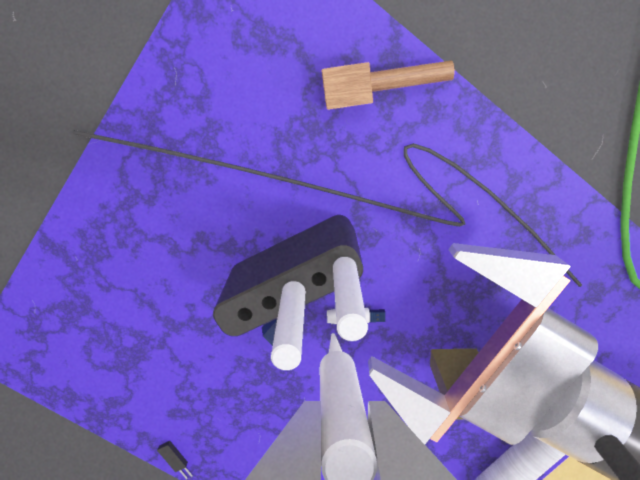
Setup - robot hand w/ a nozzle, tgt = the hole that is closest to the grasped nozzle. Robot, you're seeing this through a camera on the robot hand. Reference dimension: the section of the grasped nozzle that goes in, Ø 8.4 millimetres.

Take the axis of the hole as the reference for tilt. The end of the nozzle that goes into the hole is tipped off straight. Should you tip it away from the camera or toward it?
toward
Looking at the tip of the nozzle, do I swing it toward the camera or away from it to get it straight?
Toward
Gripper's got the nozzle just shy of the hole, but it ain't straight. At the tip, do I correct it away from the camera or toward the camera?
Toward
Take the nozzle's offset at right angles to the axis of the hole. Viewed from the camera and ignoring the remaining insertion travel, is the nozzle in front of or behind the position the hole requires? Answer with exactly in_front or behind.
behind
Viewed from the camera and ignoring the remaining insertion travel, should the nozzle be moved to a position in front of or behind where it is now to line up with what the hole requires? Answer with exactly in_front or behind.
in_front
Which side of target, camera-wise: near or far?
Far.
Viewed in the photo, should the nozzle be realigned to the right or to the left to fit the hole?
Left
